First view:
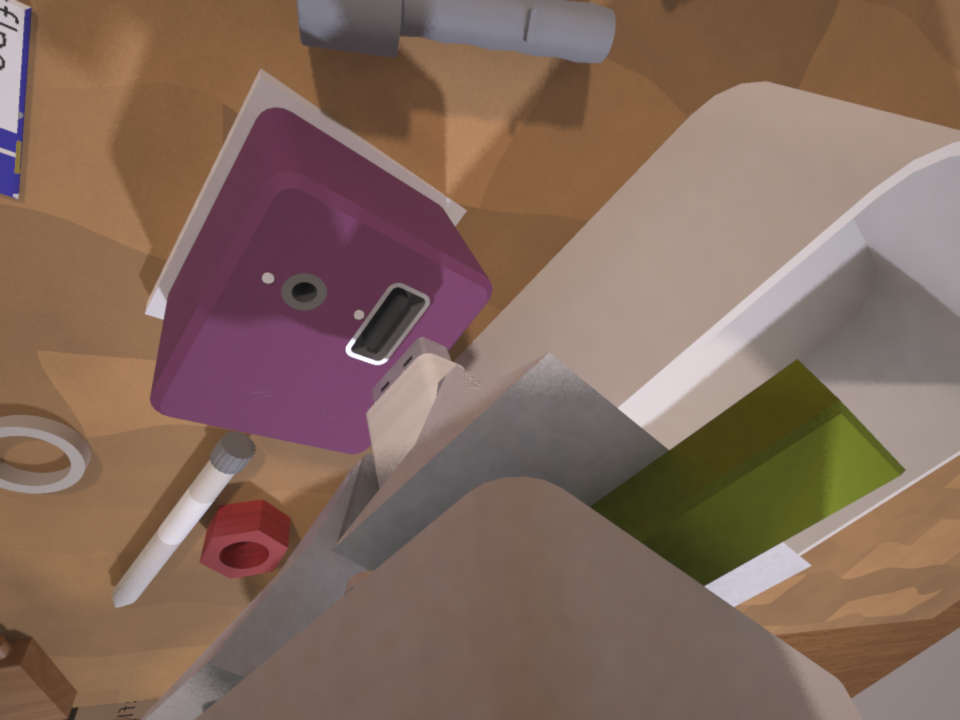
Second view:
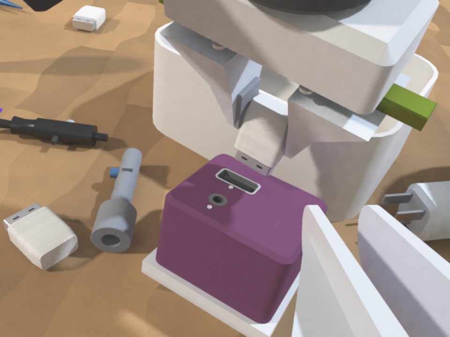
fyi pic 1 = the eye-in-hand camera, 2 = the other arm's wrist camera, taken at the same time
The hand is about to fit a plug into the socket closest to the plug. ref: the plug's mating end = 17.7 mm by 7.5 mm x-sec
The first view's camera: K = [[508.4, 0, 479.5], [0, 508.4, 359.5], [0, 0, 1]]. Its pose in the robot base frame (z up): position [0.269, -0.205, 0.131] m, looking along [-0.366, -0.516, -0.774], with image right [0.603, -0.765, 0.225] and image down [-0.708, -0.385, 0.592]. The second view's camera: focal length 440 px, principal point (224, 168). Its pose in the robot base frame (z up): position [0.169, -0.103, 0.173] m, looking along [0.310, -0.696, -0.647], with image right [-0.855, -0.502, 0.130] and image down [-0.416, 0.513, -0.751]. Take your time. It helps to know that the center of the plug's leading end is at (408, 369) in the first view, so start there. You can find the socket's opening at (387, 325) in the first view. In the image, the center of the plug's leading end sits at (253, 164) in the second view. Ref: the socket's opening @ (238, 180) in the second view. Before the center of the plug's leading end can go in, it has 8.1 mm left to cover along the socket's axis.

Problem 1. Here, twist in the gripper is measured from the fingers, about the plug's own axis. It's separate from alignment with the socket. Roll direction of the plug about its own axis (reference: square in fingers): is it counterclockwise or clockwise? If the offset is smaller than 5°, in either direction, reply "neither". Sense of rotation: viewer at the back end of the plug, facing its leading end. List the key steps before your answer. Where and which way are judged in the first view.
Across its leading end, its midline runs from (384, 396) to (434, 341)
Square in the fingers, that would run from (383, 395) to (435, 341)
So it's rolled about 1° counterclockwise
Answer: neither
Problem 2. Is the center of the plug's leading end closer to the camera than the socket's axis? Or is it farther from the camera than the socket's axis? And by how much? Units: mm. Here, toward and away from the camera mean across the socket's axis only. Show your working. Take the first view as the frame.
The first view: leading end at (408, 369), socket at (387, 325)
The second view: leading end at (253, 164), socket at (238, 180)
Let g be the gap along the axis, d the offset away from the first view's camera, and s the offset to the right in the first view
s ≈ 1.1 mm
In the first view it looks 9.9 mm out along the axis: 0.62 g + 0.78 d - 0.01 s = 9.9
In the second view it looks 4.9 mm across the axis (right is positive): 0.88 d - 0.48 s = 4.9
Solving: g = 8.2 mm, d = 6.2 mm
Answer: farther, 6.2 mm
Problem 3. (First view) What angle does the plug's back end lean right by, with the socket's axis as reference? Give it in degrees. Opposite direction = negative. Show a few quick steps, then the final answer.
Leading end at (408, 369)
10 mm back along its center line: (418, 405)
If it were straight, that would be at (420, 403)
The difference has a component of 2.9 px left
At about 5.19 px/mm, that's 2.9 / 5.19 = 0.6 mm
Its back end leans asin(0.6 / 10) = 3° that way, so its leading end points right
Answer: -3
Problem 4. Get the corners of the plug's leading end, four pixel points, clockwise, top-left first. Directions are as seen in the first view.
(419, 334), (448, 347), (398, 400), (369, 391)
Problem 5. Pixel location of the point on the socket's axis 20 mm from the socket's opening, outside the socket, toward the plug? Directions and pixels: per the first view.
(410, 390)
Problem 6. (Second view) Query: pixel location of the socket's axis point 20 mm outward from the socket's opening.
(248, 143)
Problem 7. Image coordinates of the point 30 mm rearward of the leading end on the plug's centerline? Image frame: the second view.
(275, 107)
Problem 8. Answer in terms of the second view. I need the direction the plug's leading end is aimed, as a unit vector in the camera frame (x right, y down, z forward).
[-0.27, 0.78, 0.56]
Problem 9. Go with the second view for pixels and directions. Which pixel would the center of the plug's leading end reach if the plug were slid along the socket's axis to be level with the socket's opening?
(249, 179)
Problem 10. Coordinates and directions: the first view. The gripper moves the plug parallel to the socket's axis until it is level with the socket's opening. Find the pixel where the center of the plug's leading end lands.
(399, 345)
